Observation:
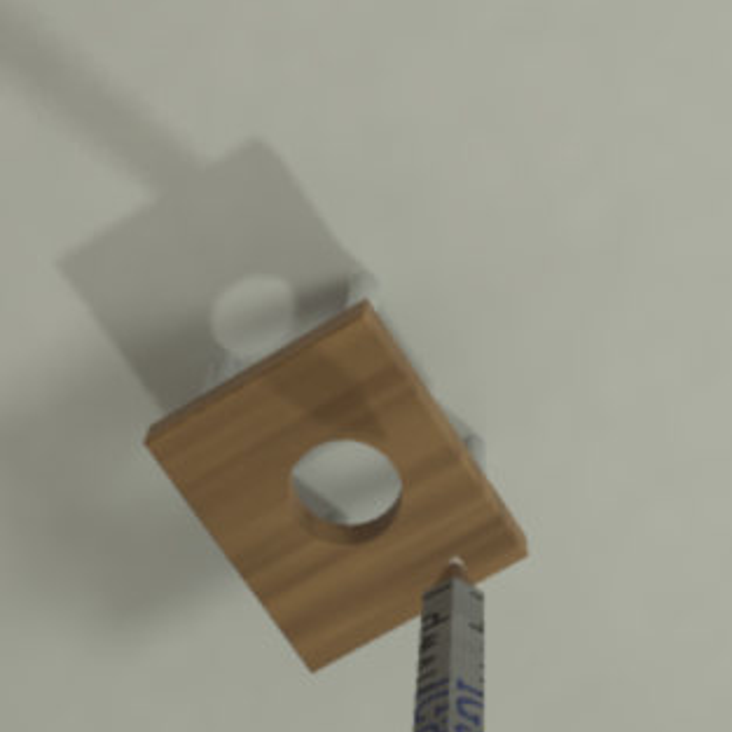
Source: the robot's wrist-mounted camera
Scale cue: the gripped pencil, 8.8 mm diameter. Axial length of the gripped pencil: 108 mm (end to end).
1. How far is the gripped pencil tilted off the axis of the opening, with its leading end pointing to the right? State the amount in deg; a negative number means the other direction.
1
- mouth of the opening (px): (344, 493)
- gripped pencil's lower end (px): (455, 559)
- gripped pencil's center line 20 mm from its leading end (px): (452, 641)
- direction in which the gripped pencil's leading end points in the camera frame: [0.05, -0.32, 0.95]
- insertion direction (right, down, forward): [0.03, -0.31, 0.95]
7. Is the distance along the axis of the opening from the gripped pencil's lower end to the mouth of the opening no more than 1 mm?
no
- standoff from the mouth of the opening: 18.9 mm
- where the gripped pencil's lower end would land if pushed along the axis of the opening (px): (454, 496)
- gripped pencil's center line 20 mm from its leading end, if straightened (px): (456, 638)
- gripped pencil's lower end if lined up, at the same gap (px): (336, 555)
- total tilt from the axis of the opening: 2°
